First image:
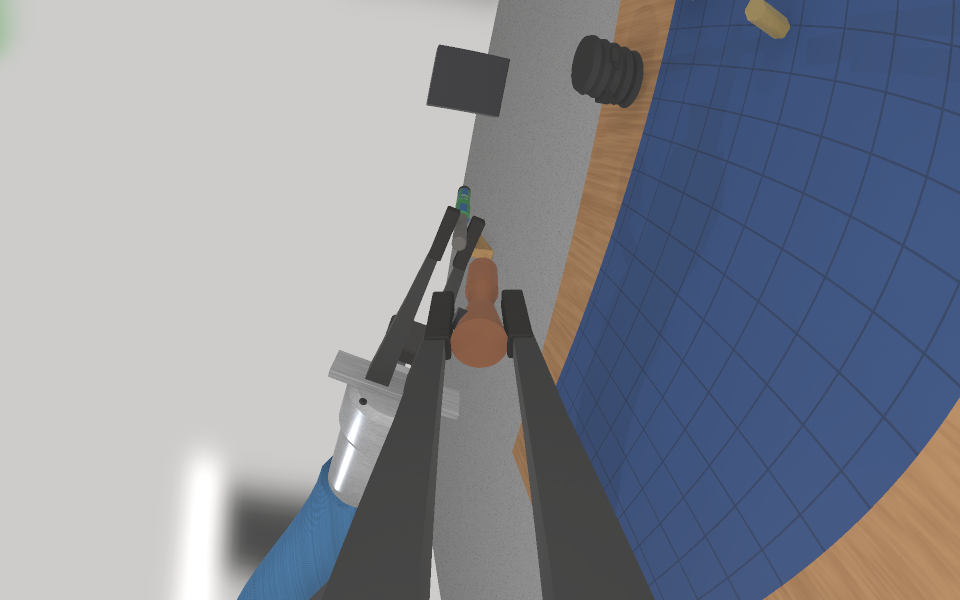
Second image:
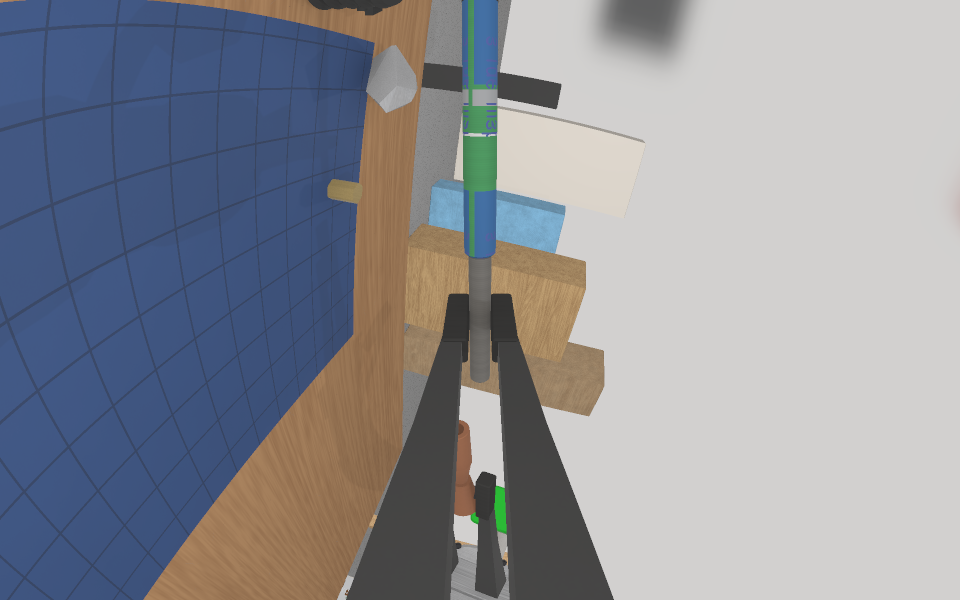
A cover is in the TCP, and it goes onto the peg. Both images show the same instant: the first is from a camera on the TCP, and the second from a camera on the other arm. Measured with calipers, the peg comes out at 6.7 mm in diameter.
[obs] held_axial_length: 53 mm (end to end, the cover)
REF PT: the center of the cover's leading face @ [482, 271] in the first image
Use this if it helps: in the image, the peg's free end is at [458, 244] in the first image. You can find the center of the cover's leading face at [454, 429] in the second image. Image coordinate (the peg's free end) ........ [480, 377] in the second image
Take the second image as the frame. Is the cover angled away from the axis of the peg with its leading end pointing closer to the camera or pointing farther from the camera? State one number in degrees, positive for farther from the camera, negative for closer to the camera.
0.8
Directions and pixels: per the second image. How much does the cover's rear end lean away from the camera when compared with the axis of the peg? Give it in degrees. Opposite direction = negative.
-0.8
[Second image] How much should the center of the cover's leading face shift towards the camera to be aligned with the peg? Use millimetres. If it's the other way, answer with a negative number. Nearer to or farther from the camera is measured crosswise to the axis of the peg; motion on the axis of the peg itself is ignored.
3.2
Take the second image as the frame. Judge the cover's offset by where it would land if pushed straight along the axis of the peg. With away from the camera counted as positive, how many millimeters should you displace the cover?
-3.2 mm
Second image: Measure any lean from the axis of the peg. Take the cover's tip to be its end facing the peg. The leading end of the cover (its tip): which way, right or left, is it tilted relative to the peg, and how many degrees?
Left, 2.1°
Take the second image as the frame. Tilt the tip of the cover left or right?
Right
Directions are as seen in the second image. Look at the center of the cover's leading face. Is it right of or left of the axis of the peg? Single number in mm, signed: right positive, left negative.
-9.8
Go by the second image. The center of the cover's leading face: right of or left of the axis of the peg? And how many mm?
9.8 mm left
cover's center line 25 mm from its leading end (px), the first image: [481, 299]
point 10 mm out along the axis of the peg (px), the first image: [458, 251]
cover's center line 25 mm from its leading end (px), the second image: [459, 468]
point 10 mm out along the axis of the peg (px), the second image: [480, 399]
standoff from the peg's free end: 28.9 mm
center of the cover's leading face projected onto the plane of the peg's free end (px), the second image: [451, 372]
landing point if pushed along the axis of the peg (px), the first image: [481, 247]
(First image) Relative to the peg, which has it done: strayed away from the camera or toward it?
away
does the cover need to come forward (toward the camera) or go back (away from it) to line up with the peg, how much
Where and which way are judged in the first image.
forward, 1.1 mm
